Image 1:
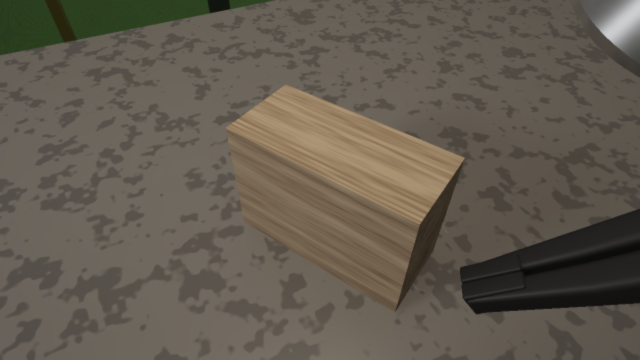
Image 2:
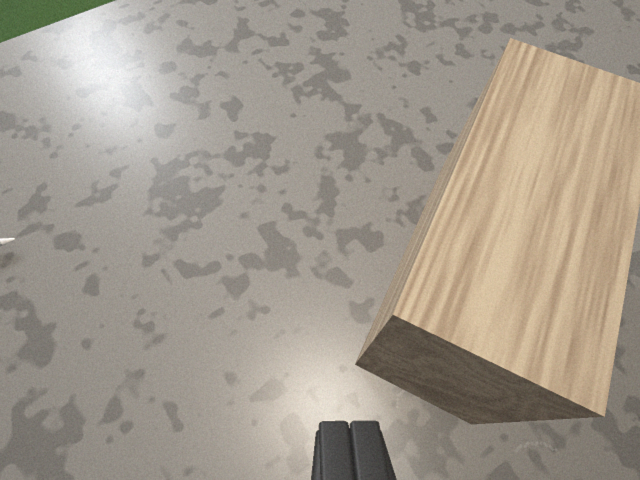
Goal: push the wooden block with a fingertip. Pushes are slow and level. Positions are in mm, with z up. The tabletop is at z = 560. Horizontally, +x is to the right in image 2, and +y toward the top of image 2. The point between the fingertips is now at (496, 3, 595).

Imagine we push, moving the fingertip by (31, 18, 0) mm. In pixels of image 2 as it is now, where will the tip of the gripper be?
(473, 354)

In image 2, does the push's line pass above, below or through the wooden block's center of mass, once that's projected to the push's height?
Below it

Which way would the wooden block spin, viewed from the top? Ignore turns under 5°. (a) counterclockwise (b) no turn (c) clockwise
a
